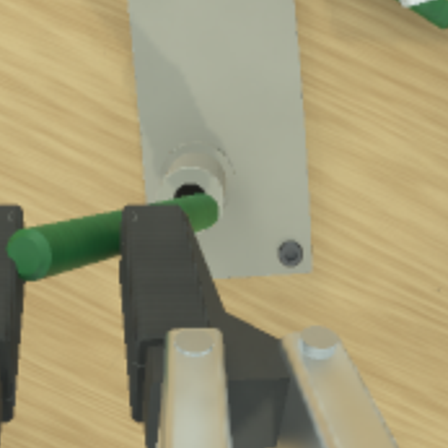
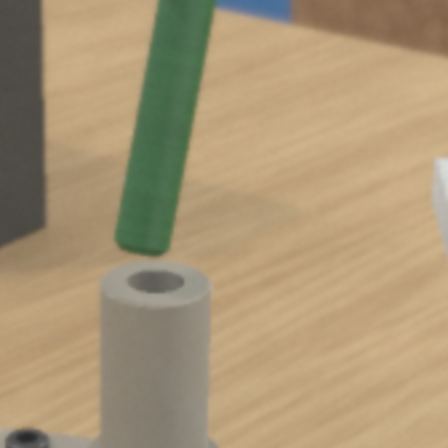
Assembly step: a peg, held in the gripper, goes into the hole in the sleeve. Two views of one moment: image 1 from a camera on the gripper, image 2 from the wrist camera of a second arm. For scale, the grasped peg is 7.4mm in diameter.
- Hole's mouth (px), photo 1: (190, 200)
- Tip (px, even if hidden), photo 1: (204, 210)
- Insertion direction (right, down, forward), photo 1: [0.19, -0.15, 0.97]
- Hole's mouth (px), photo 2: (155, 281)
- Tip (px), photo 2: (140, 253)
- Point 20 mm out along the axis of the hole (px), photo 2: (156, 136)
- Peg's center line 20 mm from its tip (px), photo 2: (168, 99)
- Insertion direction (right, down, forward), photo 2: [-0.02, 0.93, 0.37]
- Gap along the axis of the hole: 5 mm
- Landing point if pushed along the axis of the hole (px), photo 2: (139, 289)
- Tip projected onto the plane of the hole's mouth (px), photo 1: (205, 206)

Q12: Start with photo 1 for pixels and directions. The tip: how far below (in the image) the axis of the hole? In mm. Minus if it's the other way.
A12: 1

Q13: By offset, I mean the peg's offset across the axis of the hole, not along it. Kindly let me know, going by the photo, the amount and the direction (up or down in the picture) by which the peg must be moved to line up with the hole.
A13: Up, 1 mm

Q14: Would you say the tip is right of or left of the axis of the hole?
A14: Right

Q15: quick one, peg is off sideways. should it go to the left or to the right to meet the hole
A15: to the left

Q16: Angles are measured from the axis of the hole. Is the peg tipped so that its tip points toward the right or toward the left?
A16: Its tip points toward the right.

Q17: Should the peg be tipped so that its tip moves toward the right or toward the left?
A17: Its tip should move toward the left.

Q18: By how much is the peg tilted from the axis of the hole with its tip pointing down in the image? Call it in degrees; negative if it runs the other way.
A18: 4.3

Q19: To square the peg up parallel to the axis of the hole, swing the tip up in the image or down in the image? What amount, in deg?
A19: 4.3° up

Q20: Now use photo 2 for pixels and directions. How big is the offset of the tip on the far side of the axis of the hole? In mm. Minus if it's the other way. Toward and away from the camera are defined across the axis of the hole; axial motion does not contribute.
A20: -3
